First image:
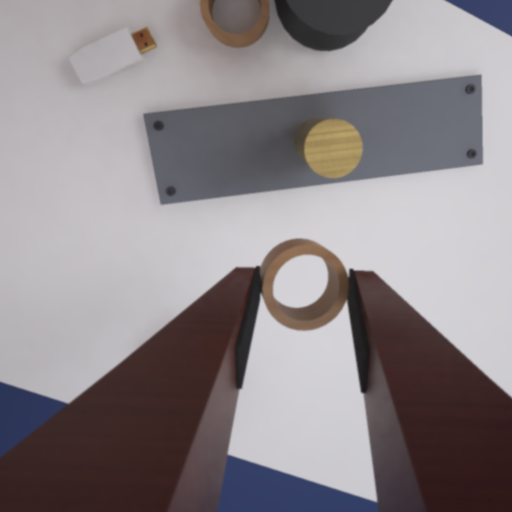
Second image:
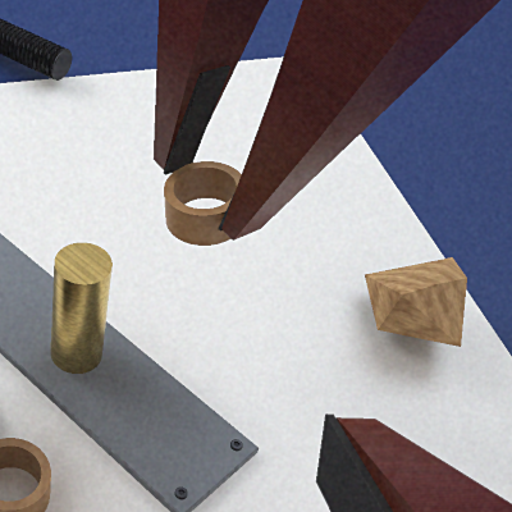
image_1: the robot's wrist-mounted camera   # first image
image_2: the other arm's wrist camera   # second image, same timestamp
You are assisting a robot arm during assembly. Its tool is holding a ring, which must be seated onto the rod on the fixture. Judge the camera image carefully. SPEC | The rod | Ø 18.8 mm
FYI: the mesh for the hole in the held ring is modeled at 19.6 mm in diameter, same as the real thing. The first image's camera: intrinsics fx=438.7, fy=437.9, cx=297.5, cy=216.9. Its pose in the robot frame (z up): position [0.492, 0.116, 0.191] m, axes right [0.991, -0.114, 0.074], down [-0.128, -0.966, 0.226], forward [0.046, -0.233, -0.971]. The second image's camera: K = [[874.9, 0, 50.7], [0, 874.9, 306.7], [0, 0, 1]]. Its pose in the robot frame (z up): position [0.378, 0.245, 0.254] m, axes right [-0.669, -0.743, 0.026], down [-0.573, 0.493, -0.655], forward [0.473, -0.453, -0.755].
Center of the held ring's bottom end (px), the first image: (298, 277)
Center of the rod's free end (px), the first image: (333, 148)
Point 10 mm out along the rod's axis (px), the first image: (338, 151)
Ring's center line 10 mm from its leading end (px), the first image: (304, 285)
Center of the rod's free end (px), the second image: (83, 263)
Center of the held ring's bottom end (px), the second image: (205, 218)
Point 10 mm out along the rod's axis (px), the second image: (85, 240)
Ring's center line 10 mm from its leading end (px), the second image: (204, 195)
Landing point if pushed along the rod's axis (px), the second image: (201, 235)
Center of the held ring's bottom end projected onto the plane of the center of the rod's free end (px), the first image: (296, 269)
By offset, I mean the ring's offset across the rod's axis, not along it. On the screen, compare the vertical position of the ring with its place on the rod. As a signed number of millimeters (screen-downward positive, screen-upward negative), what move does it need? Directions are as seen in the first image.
-40.4 mm
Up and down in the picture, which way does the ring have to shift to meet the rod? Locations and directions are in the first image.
Up
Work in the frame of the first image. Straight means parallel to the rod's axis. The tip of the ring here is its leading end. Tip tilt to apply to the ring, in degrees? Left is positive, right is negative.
-6°
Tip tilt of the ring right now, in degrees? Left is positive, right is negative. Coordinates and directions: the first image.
+6°
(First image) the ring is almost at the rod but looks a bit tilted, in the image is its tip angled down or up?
its tip is angled down.
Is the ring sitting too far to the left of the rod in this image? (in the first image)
Yes
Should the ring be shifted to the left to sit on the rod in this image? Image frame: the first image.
No
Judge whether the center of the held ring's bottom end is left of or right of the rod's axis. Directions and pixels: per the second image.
Right
